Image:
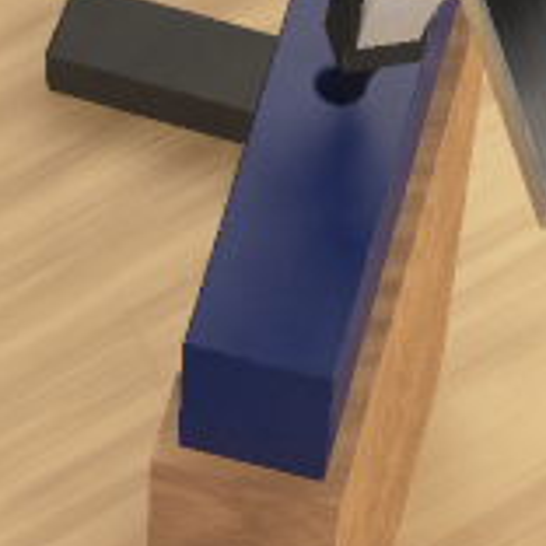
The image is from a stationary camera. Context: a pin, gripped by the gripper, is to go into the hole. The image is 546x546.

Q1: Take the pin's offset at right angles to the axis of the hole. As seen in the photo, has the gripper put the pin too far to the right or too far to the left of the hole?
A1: It has put it too far to the right.
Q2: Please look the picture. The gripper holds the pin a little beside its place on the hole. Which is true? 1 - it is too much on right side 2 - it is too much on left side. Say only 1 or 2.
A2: 1
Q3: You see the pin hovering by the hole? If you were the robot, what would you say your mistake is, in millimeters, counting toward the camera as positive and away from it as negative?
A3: +2.4 mm
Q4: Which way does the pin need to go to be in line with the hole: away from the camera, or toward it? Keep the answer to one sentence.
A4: It needs to go away from the camera.
